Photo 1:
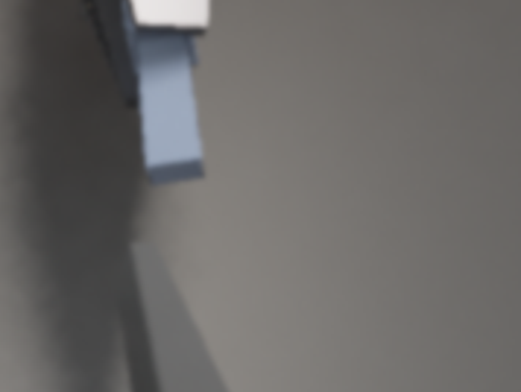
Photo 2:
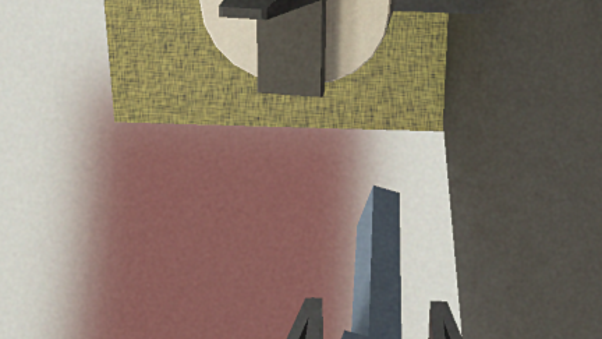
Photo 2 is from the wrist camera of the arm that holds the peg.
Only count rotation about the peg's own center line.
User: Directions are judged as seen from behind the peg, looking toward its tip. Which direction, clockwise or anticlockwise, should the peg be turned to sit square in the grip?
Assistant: anticlockwise
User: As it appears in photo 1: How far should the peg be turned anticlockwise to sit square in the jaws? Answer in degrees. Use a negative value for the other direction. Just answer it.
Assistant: -17
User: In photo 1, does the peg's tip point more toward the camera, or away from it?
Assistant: toward
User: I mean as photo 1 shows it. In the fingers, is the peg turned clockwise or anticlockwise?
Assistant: anticlockwise
